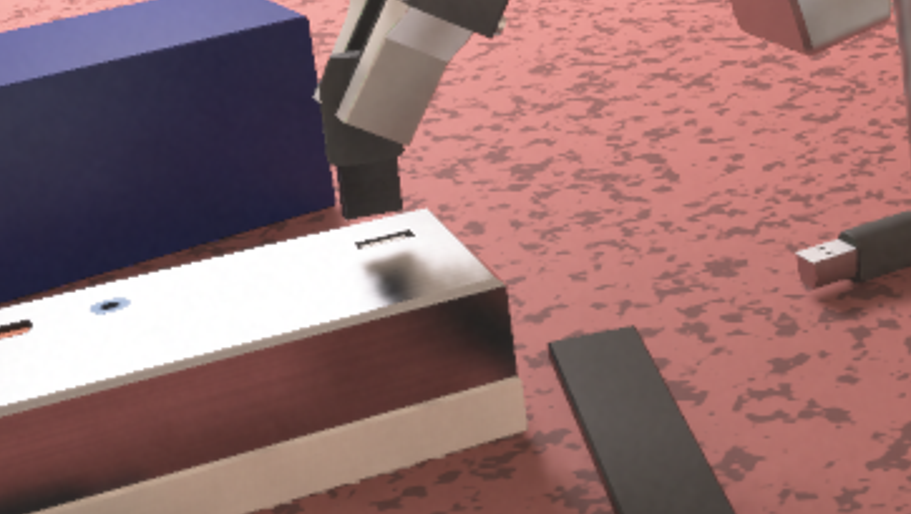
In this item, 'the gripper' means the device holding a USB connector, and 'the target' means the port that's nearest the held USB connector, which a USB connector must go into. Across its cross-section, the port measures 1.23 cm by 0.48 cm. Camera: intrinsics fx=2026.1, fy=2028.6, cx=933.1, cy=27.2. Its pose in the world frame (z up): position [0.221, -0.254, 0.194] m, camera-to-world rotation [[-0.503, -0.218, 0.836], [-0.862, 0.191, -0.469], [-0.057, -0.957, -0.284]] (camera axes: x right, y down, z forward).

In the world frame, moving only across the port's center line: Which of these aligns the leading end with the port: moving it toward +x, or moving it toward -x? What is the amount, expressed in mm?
+x, 2 mm

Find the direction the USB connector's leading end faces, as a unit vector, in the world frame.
[-0.08, 0.05, -1.00]

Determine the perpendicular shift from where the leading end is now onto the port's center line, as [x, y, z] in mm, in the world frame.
[1.5, -2.0, 0.0]

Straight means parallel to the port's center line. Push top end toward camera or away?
toward

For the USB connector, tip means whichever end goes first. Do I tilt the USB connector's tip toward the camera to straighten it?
No.

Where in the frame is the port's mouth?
(384, 239)

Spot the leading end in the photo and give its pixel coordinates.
(372, 213)

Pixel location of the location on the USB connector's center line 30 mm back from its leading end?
(357, 74)

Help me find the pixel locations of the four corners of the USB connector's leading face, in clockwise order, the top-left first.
(341, 216), (398, 205), (403, 210), (346, 220)

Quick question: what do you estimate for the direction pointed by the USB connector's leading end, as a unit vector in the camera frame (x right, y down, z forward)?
[0.05, 0.98, 0.19]

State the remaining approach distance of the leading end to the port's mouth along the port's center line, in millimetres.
7 mm

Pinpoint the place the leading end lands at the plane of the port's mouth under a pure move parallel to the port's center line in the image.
(377, 244)

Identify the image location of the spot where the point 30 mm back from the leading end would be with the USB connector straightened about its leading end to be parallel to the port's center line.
(352, 78)

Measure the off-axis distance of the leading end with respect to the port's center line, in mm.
3 mm
